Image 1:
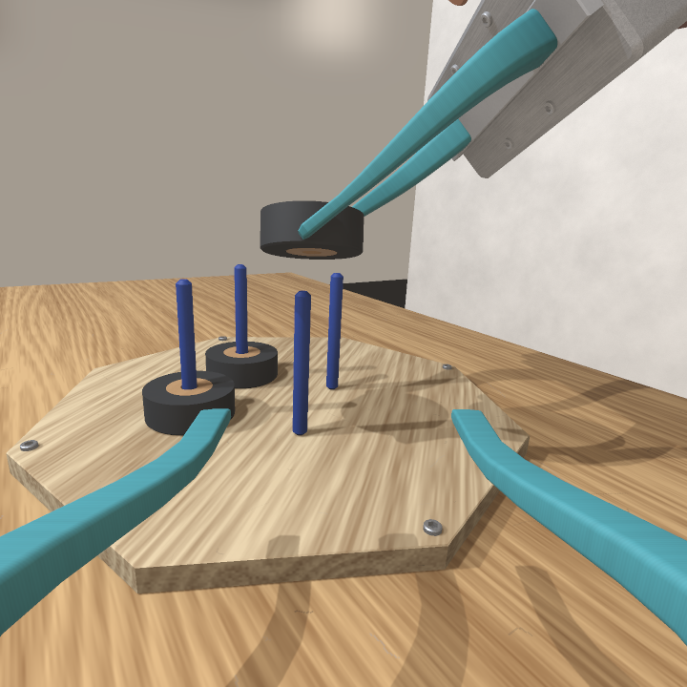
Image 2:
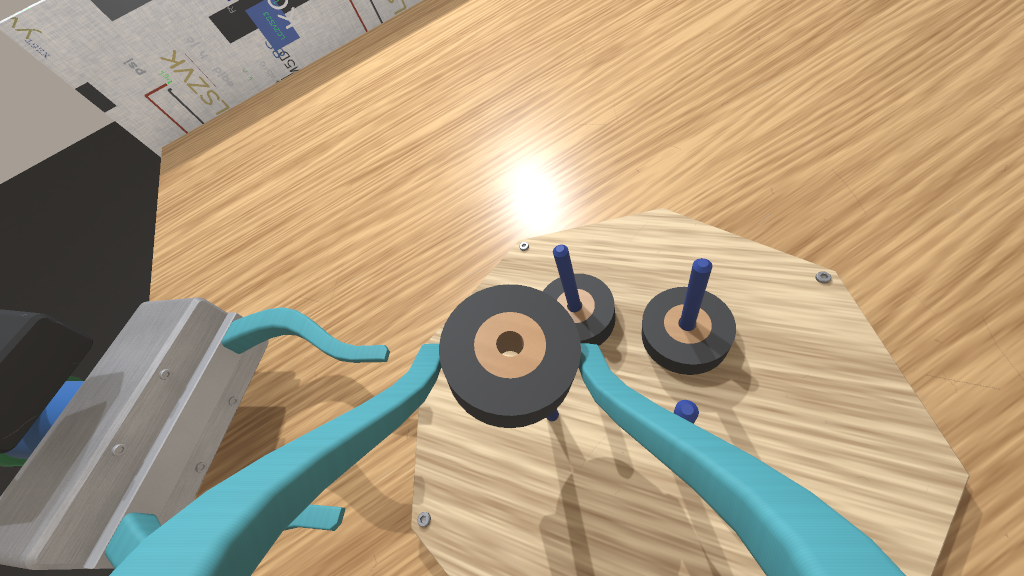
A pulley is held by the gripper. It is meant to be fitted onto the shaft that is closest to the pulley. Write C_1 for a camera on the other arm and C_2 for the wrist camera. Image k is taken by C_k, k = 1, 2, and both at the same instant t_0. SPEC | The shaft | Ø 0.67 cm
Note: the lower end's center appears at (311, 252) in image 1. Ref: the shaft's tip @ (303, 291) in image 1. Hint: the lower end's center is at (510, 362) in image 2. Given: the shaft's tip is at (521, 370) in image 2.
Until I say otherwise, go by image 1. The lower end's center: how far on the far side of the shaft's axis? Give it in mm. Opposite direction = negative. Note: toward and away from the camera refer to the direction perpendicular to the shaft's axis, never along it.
0.0

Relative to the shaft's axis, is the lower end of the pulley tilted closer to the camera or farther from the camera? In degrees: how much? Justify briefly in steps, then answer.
If it were straight, the pulley would be seen about 84° from end-on
It's seen about 99° from end-on
Its upper end leans 99 - 84 = 15° farther from the camera, so its lower end points closer to the camera
So: 15° closer
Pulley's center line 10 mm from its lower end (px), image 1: (312, 227)
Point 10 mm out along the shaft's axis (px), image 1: (303, 266)
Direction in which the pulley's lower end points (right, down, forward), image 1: [-0.02, 1.00, 0.04]
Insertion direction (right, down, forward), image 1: [-0.05, 0.95, 0.30]
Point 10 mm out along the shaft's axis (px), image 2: (514, 360)
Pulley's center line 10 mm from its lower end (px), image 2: (510, 350)
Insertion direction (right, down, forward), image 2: [0.26, 0.52, 0.82]
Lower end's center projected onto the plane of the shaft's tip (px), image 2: (521, 378)
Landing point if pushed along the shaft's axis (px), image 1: (310, 291)
